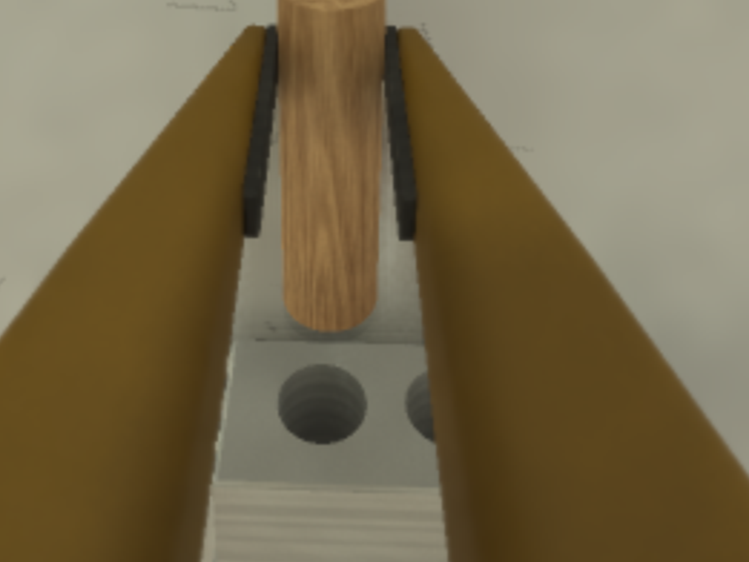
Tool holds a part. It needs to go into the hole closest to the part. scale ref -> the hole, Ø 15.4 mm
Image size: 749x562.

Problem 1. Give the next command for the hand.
Shift the part 1.1 mm left and 1.6 mm to the far side. Then push it straight in.

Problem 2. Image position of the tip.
x=329, y=293

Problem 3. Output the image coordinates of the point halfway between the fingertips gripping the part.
x=331, y=42

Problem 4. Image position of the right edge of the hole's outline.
x=366, y=403

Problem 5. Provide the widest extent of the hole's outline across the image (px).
90

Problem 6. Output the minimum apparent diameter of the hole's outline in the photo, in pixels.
79

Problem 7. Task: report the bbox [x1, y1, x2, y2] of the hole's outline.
[277, 364, 366, 443]

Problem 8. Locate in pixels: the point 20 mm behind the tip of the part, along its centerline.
x=330, y=190

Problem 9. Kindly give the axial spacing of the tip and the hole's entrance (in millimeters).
25.8

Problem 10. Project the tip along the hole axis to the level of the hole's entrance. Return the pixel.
x=328, y=410

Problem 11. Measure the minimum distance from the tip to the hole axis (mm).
1.9
